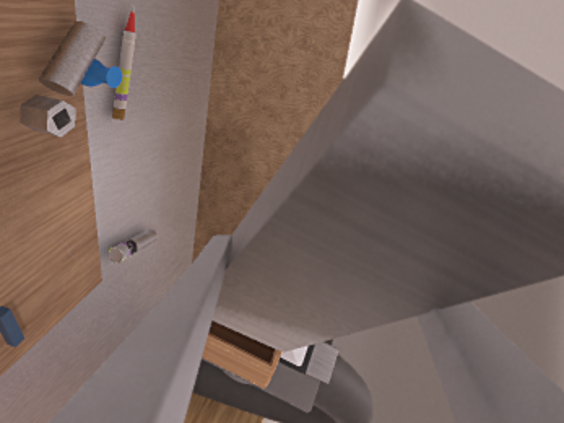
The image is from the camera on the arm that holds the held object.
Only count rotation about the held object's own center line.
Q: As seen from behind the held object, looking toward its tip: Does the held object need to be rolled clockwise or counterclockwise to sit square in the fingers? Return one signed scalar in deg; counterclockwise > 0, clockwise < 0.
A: +17
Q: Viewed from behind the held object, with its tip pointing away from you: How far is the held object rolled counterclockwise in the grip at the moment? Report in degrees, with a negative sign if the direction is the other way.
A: -17
